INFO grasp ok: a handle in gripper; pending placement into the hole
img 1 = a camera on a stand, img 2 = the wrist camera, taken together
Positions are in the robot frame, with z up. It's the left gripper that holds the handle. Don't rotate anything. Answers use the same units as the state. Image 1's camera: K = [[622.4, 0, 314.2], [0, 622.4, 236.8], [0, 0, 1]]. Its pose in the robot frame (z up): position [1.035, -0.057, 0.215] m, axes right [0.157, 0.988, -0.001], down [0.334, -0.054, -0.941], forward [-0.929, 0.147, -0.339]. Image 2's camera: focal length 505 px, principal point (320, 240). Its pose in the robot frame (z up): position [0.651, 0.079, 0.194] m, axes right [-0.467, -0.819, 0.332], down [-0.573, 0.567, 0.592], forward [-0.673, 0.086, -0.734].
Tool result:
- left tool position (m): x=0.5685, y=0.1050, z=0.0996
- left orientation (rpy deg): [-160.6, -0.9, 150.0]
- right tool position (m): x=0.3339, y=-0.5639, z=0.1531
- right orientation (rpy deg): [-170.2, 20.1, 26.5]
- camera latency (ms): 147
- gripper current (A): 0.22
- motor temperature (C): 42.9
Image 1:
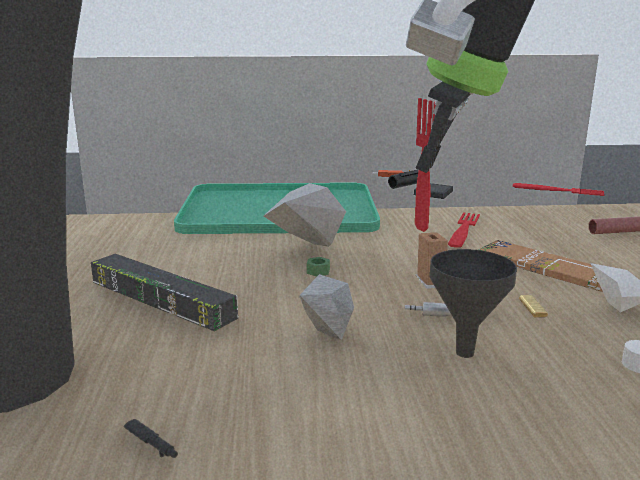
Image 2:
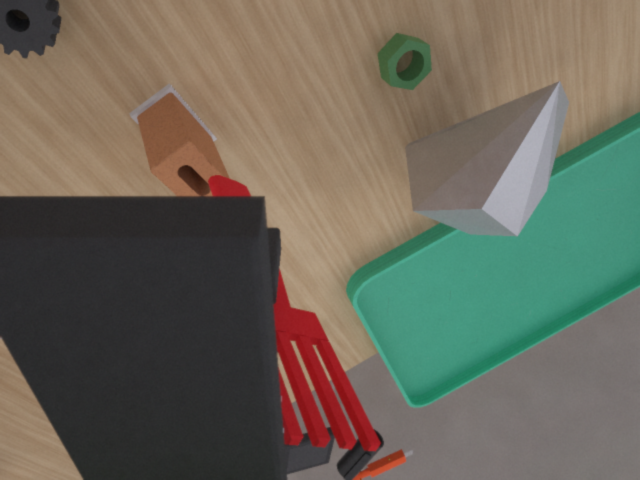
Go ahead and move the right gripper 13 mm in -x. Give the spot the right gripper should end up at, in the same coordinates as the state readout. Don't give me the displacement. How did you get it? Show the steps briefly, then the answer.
Now at x=0.3339, y=-0.5639, z=0.1531
Move by x=-0.0130, y=0.0000, z=0.0000
x: 0.3339 - 0.0130 = 0.3209
y: -0.5639 + 0.0000 = -0.5639
z: 0.1531 + 0.0000 = 0.1531
Final answer: x=0.3209, y=-0.5639, z=0.1531
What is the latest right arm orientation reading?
[-170.2, 20.1, 26.5]
